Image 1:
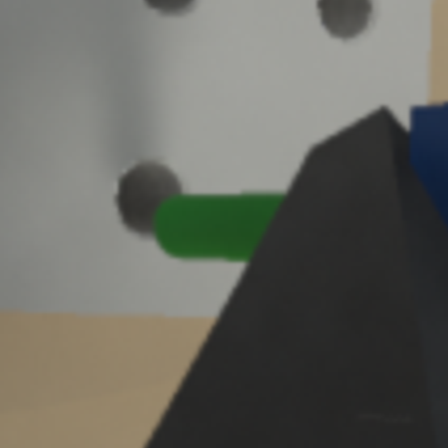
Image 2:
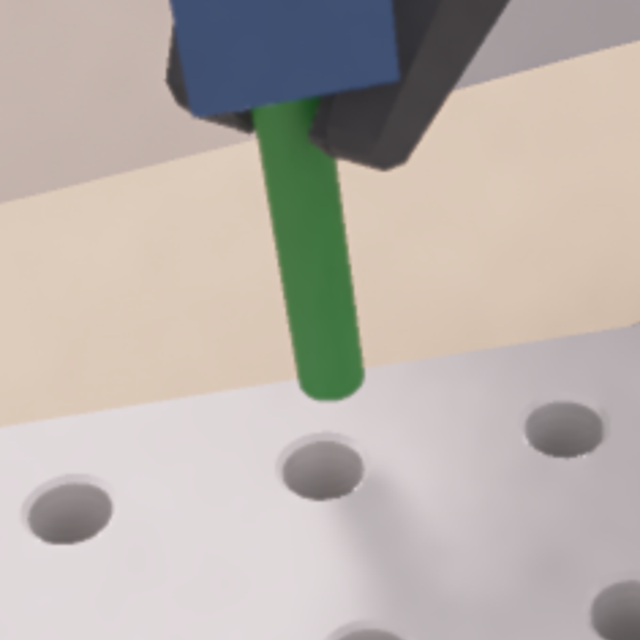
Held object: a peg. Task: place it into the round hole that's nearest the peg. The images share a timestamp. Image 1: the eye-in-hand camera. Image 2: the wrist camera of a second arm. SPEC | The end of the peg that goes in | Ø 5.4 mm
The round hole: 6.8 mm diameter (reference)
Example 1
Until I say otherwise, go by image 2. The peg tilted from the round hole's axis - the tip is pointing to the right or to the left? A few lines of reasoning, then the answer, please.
Tip at [332, 380]
30 mm back along its center line: [288, 94]
If it were straight, that would be at [309, 71]
The difference has a component of 22.6 px to the left
At about 14.25 px/mm, that's 22.6 / 14.25 = 1.6 mm
Its tail end leans asin(1.6 / 30) = 3° that way, so its tip points to the right
So: Right

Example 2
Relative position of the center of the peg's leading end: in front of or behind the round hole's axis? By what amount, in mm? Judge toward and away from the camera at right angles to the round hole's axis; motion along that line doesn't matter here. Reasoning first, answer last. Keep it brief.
Image 2: tip at [332, 380], round hole at [322, 465]
Image 1: tip at [177, 226], round hole at [153, 198]
Let g be the gap along the axis, d the offset away from image 2's camera, and s the offset to the right in image 2
s ≈ 1.3 mm
In image 2 it looks 6.7 mm out along the axis: 0.7 g + 0.71 d = 6.7
In image 1 it looks 2.1 mm across the axis (down is positive): 1.0 d - 0.06 s = 2.1
Solving: g = 7.4 mm, d = 2.2 mm
So: Behind, 2.2 mm

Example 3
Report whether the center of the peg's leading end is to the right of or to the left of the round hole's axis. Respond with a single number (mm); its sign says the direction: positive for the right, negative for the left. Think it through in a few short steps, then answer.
Tip at [332, 380], round hole at [322, 465]
Gap along the axis ≈ 7.3 mm
Pushed straight in, it lands at [336, 445]
Its miss has a component of 15.3 px to the right
Scale that way ≈ 12.18 px/mm
Offset = 15.3 / 12.18 = 1.3 mm
So: 1.3

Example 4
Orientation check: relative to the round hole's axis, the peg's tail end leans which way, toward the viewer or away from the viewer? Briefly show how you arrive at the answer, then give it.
Tip at [332, 380]
30 mm back along its center line: [288, 94]
If it were straight, that would be at [309, 71]
The difference has a component of 20.1 px toward the viewer
At about 7.99 px/mm, that's 20.1 / 7.99 = 2.5 mm
Its tail end leans asin(2.5 / 30) = 5° that way, so its tip points away from the viewer
So: Toward

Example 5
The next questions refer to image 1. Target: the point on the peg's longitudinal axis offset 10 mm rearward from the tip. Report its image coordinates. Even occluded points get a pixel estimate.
[248, 227]

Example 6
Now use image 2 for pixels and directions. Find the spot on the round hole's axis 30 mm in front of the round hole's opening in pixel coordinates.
[299, 173]

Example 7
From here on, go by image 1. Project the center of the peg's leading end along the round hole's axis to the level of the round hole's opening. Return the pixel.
[136, 220]

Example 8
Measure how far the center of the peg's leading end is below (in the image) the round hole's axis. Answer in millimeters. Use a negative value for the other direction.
2.2
